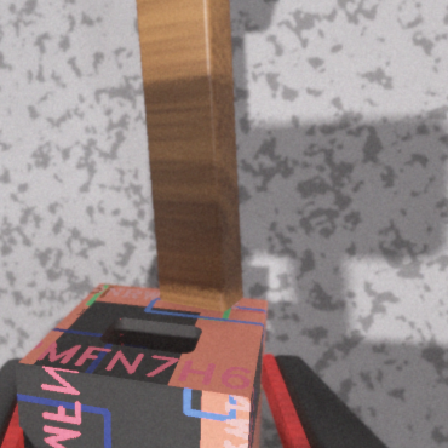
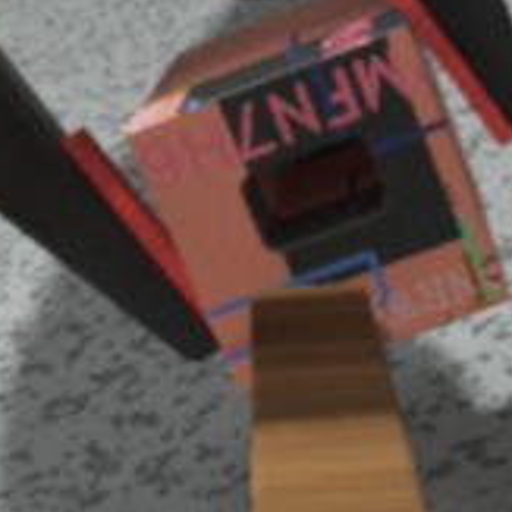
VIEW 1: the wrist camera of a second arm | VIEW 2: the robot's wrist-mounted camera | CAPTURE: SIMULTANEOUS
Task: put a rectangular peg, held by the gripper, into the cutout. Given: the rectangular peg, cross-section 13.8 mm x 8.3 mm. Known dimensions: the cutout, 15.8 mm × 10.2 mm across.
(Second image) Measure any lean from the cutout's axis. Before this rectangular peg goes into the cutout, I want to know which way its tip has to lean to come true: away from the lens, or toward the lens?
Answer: Toward the lens
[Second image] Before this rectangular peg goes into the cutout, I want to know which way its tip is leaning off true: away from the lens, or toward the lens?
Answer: Away from the lens
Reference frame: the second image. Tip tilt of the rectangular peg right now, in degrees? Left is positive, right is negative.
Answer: +4°
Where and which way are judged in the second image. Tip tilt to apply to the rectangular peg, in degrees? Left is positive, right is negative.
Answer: -4°
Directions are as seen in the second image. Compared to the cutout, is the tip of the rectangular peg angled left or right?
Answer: Left.
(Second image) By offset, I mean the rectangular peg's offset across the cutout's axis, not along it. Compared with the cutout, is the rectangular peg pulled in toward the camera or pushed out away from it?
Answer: Pushed out
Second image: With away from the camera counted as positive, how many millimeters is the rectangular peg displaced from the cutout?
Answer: 15 mm
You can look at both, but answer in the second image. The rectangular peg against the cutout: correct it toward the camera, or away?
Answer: toward the camera
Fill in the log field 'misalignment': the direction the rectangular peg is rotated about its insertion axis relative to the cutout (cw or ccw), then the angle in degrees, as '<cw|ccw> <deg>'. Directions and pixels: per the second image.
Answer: cw 19
